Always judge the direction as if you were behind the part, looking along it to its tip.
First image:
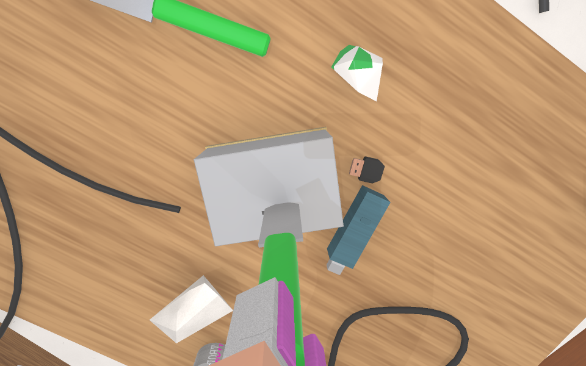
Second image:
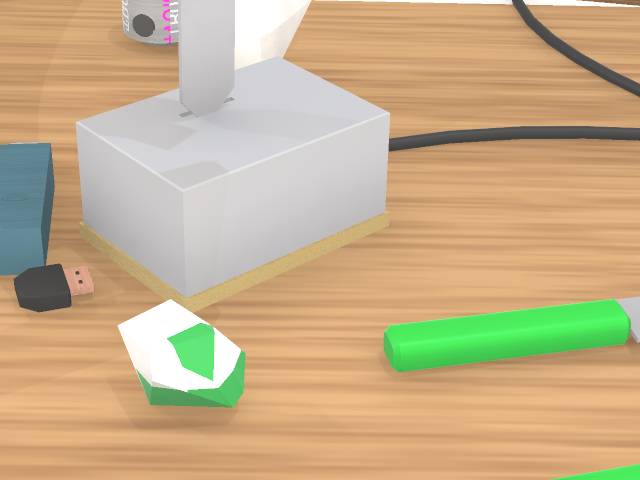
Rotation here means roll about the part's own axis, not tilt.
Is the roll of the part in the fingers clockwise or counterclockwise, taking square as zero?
clockwise
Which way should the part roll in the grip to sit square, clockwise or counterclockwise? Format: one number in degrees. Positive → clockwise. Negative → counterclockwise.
-19
